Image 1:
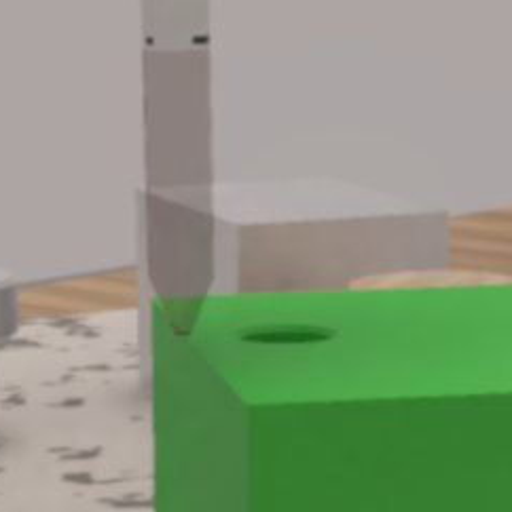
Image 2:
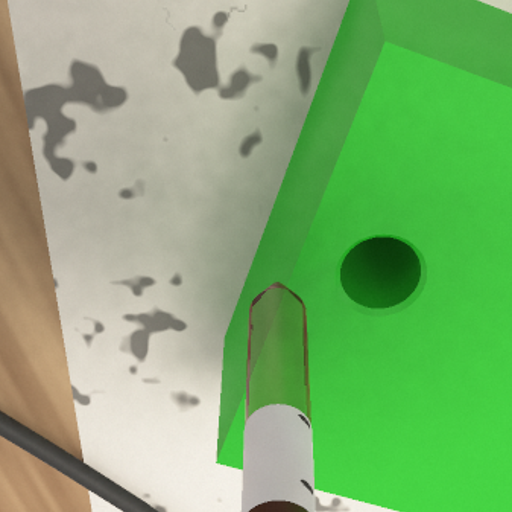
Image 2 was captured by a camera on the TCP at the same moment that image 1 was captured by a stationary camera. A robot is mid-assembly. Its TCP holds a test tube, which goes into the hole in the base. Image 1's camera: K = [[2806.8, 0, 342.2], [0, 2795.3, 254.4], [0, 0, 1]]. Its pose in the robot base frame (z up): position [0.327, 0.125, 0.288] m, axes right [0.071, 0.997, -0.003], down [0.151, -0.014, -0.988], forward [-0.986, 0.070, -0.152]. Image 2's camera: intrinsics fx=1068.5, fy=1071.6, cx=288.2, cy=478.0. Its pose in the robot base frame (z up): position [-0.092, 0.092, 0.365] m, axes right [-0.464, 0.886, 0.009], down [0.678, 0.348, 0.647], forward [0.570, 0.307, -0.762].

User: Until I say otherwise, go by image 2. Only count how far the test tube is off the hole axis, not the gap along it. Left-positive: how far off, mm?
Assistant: 15.5 mm
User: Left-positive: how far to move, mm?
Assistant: -15.5 mm
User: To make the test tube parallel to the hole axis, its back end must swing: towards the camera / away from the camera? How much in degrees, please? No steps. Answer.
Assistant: 1° away
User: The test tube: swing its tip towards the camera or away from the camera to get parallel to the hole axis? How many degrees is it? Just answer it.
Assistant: 1° towards
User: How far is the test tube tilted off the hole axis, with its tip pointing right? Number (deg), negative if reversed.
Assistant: 0
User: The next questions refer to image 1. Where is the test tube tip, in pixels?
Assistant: (182,334)
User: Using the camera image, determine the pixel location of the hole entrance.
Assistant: (285,333)
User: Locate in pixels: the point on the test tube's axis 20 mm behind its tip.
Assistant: (179,175)
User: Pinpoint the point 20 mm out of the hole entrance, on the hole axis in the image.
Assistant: (284,179)
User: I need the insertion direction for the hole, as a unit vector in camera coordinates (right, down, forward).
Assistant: [0.00, 0.99, 0.15]
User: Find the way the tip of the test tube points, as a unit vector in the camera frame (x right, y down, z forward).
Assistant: [0.01, 0.99, 0.13]
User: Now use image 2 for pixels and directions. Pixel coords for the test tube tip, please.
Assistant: (277,288)
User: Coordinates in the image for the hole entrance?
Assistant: (380,276)
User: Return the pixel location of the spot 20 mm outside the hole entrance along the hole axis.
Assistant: (391,350)
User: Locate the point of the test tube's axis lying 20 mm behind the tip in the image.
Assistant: (277,361)
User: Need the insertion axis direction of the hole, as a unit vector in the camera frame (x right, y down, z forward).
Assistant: [-0.01, -0.65, 0.76]
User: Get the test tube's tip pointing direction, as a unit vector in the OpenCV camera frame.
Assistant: [-0.01, -0.63, 0.78]
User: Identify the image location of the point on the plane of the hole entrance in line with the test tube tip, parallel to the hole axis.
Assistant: (277,282)
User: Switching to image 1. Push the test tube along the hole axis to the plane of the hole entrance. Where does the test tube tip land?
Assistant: (182,347)
